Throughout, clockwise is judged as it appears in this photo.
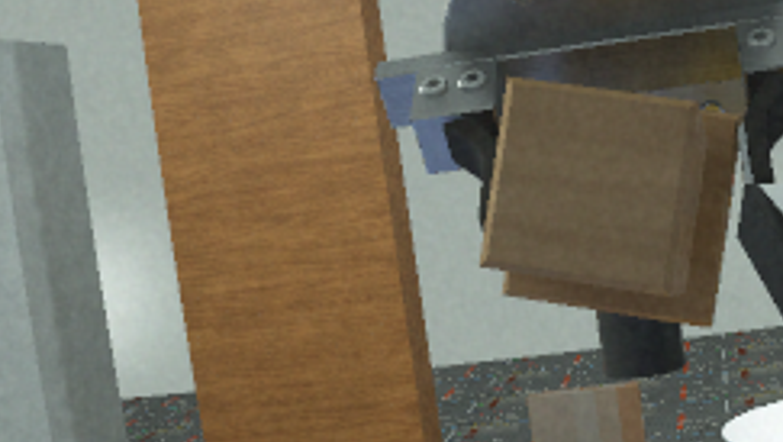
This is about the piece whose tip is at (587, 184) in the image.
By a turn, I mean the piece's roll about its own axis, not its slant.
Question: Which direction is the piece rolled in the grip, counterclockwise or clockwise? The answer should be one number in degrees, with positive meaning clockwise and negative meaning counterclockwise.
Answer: 16
